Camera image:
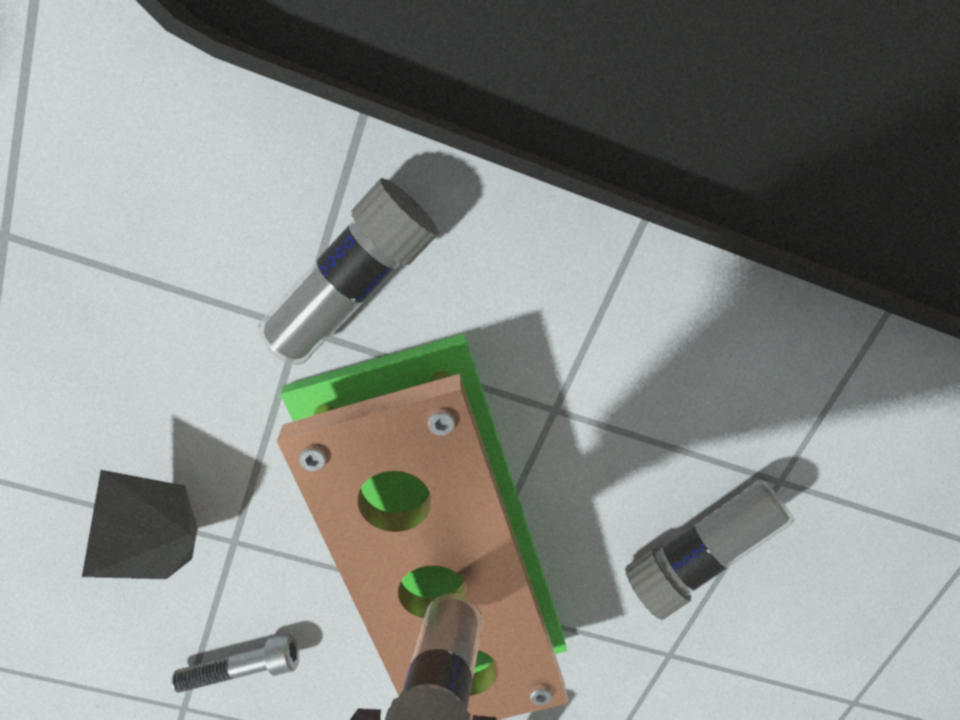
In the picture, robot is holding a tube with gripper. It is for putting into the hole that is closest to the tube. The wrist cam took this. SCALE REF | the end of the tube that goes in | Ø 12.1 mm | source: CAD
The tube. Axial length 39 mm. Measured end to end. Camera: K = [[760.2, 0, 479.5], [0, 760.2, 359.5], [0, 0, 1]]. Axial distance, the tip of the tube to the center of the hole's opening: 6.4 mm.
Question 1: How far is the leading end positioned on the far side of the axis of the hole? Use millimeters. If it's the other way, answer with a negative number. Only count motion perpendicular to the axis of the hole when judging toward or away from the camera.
0.7

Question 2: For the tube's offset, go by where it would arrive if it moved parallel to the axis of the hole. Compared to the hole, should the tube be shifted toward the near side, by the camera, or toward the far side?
Toward the near side, 0.7 mm.

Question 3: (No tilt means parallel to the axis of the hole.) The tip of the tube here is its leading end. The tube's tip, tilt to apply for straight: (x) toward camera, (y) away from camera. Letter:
x

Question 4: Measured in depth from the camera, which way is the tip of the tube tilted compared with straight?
Away from the camera

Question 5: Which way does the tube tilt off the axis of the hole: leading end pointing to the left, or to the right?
right

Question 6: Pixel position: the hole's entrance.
x=432, y=592

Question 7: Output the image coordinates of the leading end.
x=454, y=616

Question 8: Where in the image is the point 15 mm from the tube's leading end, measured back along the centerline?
x=443, y=662

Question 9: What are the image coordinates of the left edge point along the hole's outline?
x=397, y=593

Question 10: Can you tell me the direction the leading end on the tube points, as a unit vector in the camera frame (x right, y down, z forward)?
[0.11, -0.27, 0.96]

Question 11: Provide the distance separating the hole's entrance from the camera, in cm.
17.4 cm

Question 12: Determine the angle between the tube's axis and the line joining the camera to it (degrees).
35°

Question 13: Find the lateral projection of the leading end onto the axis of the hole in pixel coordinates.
x=432, y=614

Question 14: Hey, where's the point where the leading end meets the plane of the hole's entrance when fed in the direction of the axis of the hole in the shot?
x=454, y=594
